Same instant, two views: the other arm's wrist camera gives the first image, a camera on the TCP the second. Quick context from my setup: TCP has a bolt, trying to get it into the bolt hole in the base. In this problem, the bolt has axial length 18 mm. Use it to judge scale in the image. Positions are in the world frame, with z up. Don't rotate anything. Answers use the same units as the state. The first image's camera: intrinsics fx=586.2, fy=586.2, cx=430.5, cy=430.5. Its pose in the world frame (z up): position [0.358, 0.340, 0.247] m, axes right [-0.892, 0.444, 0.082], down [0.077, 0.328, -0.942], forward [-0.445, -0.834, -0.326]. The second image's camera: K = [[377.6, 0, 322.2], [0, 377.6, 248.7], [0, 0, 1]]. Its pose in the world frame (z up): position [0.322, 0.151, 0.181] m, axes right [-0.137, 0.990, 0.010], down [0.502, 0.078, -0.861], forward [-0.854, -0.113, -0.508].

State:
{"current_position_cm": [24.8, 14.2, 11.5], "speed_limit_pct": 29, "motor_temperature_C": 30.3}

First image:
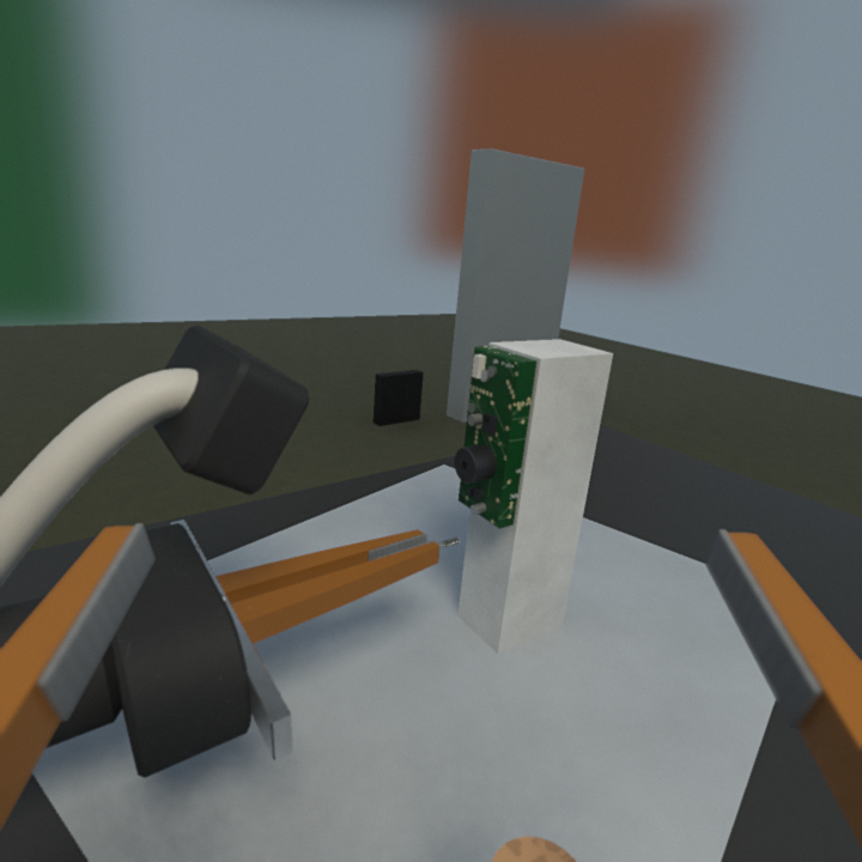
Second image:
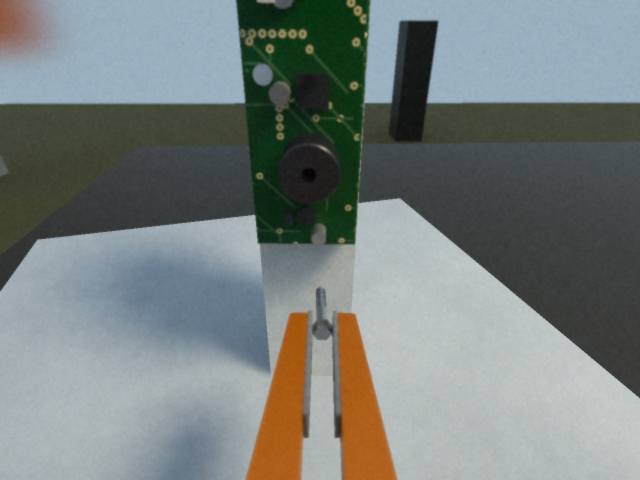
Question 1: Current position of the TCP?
[24.8, 14.2, 11.5]
